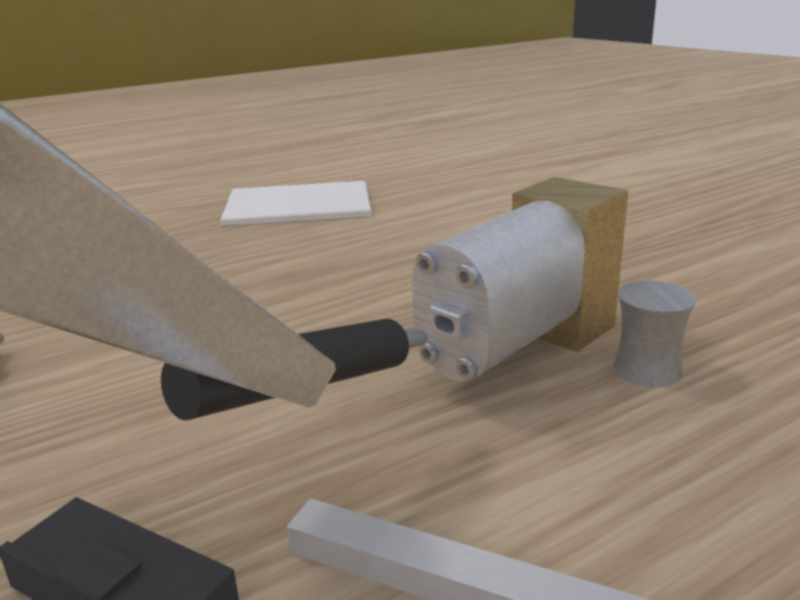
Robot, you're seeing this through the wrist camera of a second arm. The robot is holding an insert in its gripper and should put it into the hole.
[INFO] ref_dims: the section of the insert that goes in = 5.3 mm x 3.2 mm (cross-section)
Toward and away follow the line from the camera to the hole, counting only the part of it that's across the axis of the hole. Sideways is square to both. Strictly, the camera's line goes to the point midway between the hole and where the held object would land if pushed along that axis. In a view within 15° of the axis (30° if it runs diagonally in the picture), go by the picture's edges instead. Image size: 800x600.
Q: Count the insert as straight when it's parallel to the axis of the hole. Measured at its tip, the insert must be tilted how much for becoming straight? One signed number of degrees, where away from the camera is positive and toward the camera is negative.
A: -11°

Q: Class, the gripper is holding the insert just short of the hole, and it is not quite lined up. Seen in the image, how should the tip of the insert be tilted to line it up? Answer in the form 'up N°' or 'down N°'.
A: up 10°

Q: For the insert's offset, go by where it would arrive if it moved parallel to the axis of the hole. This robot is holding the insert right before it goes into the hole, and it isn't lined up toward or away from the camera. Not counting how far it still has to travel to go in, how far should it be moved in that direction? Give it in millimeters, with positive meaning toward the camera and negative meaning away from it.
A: -2.4 mm

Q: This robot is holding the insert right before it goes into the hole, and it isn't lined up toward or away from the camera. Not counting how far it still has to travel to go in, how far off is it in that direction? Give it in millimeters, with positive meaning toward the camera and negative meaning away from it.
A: +2.4 mm

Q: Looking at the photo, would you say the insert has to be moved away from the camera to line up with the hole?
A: Yes
